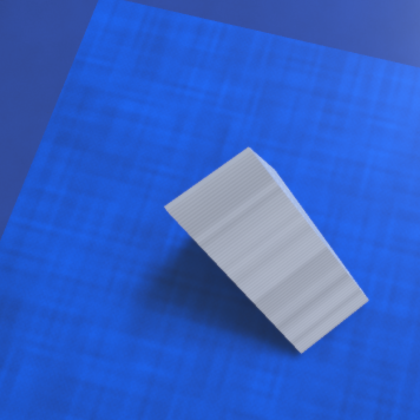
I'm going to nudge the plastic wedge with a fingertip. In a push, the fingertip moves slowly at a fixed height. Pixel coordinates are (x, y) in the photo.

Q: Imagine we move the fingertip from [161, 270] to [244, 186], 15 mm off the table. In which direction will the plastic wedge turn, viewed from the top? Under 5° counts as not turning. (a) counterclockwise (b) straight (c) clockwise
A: c
